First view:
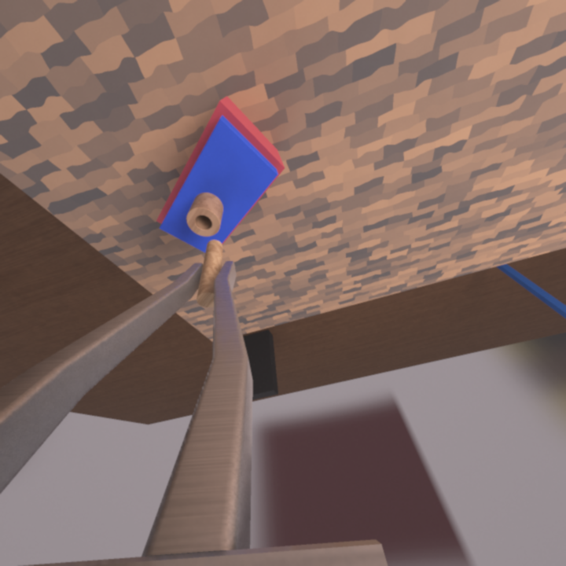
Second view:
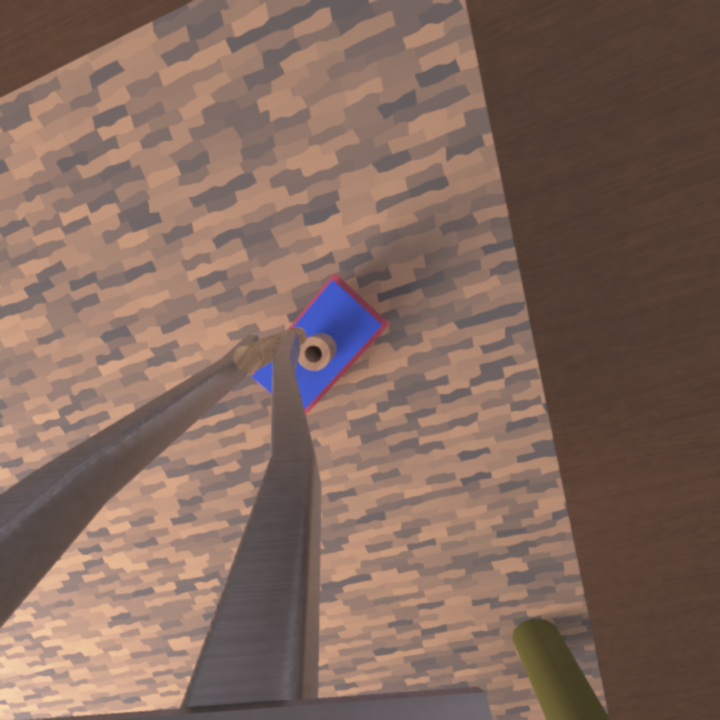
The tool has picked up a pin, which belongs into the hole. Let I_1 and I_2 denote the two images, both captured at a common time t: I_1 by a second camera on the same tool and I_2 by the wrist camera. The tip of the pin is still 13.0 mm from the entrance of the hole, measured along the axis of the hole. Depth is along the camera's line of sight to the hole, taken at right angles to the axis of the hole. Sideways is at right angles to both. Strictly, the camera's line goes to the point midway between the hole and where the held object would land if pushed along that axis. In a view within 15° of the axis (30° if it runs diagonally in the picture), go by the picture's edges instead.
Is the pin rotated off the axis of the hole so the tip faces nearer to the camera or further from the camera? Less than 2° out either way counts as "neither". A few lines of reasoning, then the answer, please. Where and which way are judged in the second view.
If it were straight, the pin would be seen about 18° from end-on
It's seen about 23° from end-on
Its back end leans 23 - 18 = 5° further from the camera, so its tip points nearer to the camera
So: nearer
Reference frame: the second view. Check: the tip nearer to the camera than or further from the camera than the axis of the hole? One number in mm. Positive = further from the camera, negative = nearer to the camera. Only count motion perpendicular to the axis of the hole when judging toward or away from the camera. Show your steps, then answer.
The second view: tip at (297, 335), hole at (313, 353)
The first view: tip at (214, 246), hole at (203, 223)
Let g be the gap along the axis, d the offset away from the second view's camera, and s the offset downward in the second view
s ≈ -16.3 mm
In the second view it looks 1.6 mm out along the axis: 0.28 g + 0.95 d + 0.15 s = 1.6
In the first view it looks 14.6 mm out along the axis: 0.52 g - 0.7 d - 0.5 s = 14.6
Solving: g = 13.0 mm, d = 0.4 mm
So: 0.4
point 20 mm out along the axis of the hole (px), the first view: (199, 236)
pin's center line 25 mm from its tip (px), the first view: (212, 264)
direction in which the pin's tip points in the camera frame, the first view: [-0.19, -0.65, 0.74]
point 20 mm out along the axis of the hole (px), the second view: (306, 358)
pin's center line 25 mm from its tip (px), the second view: (282, 343)
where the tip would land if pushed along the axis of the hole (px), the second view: (302, 334)
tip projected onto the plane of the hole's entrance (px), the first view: (216, 238)
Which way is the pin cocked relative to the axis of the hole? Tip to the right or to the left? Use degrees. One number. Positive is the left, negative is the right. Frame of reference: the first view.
2
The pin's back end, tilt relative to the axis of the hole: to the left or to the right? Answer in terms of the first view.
right
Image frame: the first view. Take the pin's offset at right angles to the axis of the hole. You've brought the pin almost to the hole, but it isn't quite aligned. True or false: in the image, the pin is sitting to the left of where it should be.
False
